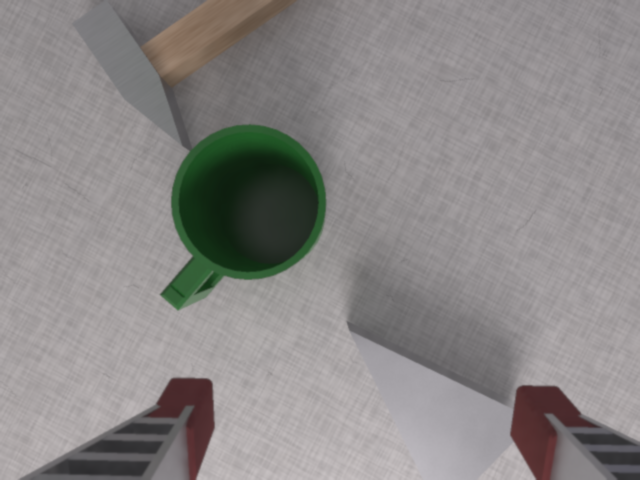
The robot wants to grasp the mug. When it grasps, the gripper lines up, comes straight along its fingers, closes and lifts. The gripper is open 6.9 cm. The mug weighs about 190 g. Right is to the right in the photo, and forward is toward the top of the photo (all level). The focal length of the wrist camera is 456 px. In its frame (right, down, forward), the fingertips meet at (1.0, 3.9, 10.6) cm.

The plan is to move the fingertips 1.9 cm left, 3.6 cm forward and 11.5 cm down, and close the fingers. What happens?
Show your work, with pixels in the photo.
Open fingertips: (231, 246) and (373, 249)
Their height above the table: 7.4 cm
Way in: a finger hits the mug at (211, 269).
Answer: A finger hits the mug on the way in.

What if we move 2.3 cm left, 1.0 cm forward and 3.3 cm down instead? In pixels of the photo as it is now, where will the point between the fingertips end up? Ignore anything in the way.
(279, 335)

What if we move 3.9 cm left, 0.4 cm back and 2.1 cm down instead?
(217, 396)

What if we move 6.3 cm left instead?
(93, 407)

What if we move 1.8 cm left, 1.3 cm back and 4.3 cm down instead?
(297, 401)

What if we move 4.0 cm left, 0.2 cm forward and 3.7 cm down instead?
(223, 359)

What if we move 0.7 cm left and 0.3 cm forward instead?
(332, 393)
